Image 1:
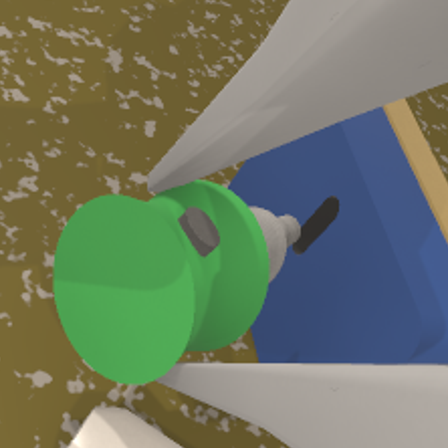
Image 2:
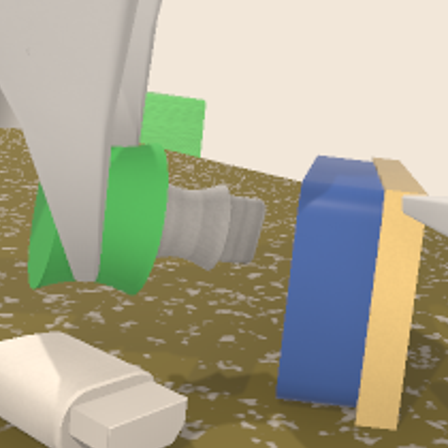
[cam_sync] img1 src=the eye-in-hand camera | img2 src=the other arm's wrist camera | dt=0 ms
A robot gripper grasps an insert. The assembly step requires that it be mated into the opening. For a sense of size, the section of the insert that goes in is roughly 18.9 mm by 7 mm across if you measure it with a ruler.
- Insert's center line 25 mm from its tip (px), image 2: [168, 221]
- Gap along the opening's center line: 13.4 mm
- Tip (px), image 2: [255, 232]

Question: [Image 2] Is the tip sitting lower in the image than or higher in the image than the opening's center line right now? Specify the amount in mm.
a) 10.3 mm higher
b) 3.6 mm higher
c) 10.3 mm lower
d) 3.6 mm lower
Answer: d

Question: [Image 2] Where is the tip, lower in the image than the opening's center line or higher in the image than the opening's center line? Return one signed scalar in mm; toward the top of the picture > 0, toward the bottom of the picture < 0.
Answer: -3.6

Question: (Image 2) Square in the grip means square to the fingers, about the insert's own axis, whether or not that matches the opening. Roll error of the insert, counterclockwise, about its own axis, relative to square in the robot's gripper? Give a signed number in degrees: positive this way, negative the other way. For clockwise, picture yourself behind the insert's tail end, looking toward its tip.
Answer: 27

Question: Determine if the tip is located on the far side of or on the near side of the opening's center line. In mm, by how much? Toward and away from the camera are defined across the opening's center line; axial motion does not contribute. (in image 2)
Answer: 6.0 mm to the near side

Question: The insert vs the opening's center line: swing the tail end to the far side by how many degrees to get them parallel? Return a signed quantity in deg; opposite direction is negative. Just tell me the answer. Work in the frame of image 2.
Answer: 31
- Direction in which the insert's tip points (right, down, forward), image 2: [0.83, 0.16, 0.53]
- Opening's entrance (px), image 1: [314, 226]
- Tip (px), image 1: [272, 243]

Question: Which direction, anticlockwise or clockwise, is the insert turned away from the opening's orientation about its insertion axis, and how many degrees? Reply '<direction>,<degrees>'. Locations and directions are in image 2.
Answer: clockwise,5
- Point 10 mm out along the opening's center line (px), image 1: [282, 219]
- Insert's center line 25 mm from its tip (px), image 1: [210, 263]
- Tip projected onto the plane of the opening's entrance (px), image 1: [315, 251]
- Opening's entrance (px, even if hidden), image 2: [304, 225]
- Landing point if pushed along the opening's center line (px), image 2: [302, 237]
